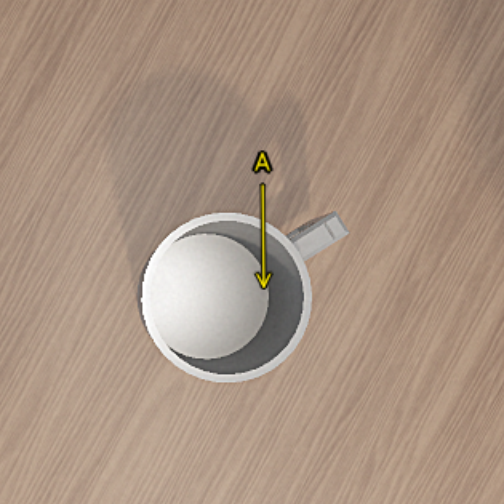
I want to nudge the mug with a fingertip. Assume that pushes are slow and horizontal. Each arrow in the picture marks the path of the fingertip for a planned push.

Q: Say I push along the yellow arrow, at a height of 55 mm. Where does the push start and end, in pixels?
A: From (262, 184) to (263, 286)

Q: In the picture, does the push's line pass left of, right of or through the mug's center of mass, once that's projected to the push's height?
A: Right of it

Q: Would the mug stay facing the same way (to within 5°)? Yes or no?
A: No
